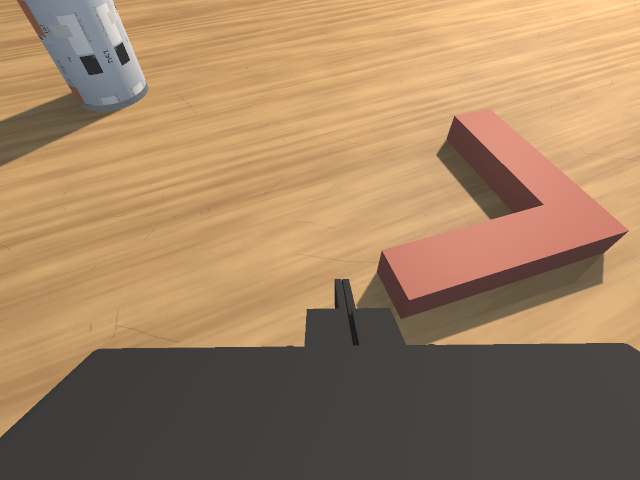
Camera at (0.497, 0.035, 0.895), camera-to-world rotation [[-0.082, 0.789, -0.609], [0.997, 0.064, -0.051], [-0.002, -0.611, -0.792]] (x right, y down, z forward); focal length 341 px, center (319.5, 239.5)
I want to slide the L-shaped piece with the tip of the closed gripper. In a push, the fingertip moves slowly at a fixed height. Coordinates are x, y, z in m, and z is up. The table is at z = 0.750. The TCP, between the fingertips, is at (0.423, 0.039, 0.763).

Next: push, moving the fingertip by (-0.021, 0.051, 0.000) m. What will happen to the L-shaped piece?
It slides, and turns counterclockwise by about 5° (seen from above).
